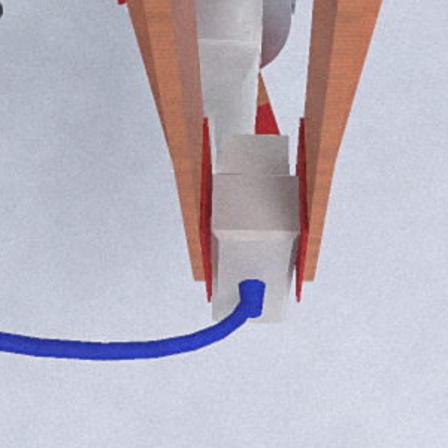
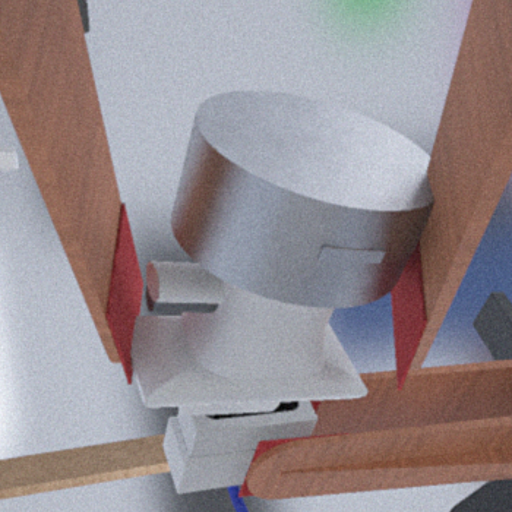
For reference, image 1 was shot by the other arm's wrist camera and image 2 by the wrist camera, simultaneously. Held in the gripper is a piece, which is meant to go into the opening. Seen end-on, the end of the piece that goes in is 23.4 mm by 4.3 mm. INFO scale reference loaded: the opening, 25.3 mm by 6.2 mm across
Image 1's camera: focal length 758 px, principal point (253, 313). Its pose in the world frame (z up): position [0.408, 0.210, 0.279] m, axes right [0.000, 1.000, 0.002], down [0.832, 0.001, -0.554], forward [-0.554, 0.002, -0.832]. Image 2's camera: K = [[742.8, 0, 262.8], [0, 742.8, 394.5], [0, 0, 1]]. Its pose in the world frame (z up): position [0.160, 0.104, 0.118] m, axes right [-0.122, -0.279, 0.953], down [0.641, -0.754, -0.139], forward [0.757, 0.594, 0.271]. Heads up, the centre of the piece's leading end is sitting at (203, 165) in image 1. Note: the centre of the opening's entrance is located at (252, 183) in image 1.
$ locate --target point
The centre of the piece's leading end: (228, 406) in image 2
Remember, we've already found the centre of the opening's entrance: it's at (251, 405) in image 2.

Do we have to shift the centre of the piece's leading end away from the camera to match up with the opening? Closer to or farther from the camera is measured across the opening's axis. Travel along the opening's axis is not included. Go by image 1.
No
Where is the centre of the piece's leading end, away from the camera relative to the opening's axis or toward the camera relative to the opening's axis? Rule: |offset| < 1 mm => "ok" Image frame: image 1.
Away
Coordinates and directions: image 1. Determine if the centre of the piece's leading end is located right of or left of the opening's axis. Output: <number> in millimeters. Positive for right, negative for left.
-11
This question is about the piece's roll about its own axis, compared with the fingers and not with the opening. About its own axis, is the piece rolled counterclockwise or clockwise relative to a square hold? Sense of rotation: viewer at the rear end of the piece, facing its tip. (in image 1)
Counterclockwise
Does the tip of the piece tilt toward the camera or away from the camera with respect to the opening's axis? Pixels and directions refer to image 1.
Away
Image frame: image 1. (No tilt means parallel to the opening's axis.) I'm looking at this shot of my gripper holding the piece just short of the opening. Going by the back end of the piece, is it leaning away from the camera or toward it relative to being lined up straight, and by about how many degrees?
Toward the camera, 5°
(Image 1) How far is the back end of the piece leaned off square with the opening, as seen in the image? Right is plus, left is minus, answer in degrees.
3°
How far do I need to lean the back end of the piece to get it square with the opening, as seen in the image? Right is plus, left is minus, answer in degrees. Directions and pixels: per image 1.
-3°
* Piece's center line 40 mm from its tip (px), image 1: (216, 28)
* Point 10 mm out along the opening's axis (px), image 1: (252, 145)
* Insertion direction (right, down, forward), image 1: [0.00, 0.89, -0.45]
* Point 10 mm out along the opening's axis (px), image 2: (260, 378)
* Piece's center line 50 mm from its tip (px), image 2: (303, 206)
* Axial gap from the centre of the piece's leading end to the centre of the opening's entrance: 14 mm
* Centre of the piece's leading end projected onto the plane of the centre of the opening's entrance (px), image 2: (216, 445)
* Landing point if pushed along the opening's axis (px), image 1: (201, 216)
